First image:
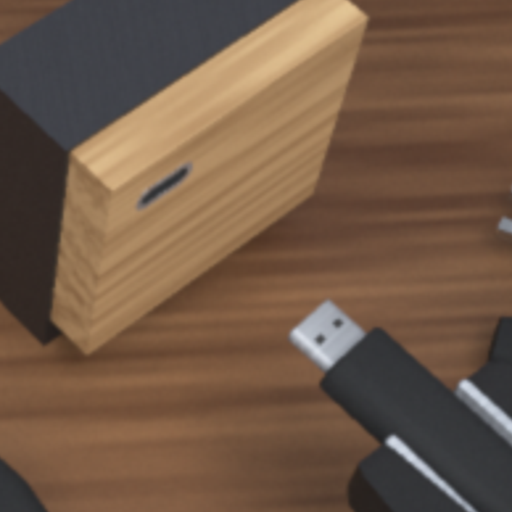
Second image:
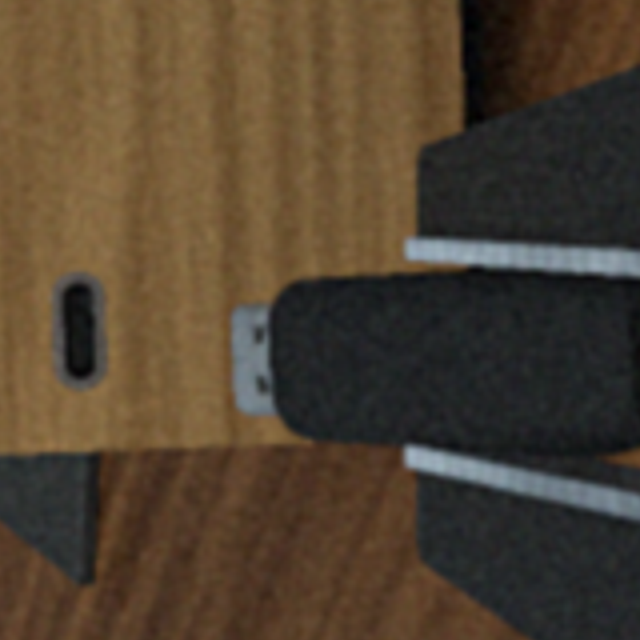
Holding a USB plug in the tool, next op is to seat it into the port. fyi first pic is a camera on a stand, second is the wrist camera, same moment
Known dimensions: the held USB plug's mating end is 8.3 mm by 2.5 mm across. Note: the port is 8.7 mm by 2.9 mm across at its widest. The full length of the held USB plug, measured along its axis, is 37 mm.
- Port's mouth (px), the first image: (164, 186)
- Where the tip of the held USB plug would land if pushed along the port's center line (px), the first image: (164, 186)
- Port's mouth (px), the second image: (79, 331)
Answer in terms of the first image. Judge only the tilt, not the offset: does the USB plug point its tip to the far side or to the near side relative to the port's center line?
Near side
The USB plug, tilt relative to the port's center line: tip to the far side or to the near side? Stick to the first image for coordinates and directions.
Near side
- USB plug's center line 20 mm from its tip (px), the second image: (450, 359)
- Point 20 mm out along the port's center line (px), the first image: (267, 281)
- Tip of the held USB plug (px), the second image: (246, 359)
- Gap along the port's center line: 2.73 cm
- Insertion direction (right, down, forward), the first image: [-0.62, -0.65, 0.44]
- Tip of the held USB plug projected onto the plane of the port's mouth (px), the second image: (79, 330)
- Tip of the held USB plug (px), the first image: (307, 318)
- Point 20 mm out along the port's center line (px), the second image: (196, 350)
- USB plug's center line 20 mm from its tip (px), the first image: (424, 425)
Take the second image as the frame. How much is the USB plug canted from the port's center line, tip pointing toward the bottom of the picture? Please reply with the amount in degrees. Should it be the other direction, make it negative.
6
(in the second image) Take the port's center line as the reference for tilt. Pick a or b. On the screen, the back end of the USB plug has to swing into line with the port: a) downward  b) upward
a
